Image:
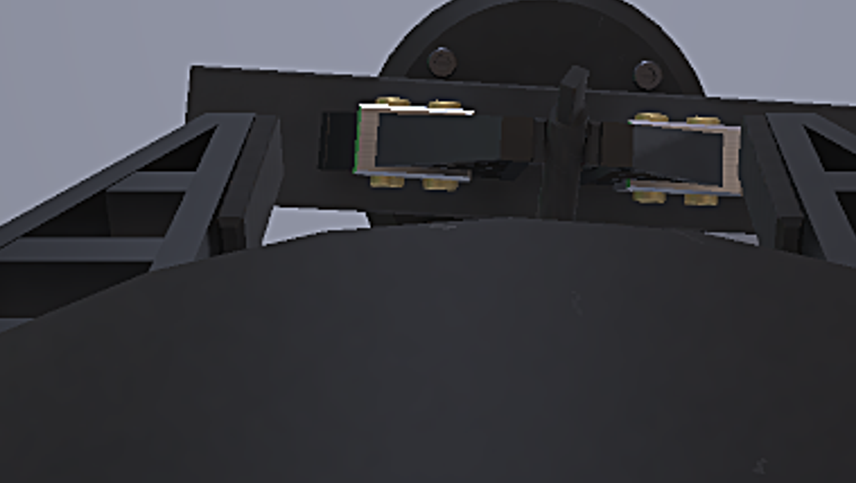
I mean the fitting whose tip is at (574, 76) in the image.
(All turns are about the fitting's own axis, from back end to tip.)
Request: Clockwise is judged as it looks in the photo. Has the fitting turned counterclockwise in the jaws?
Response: No
